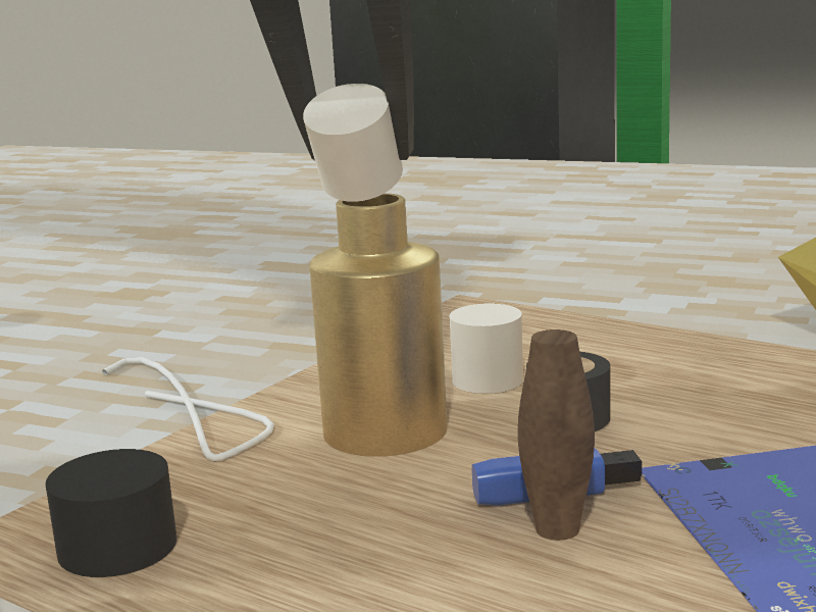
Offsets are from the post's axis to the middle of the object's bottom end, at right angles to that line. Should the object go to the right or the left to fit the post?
It should go to the right.
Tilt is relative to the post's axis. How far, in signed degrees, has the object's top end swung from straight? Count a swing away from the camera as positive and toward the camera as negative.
-26°
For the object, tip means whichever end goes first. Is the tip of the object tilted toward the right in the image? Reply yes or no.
yes
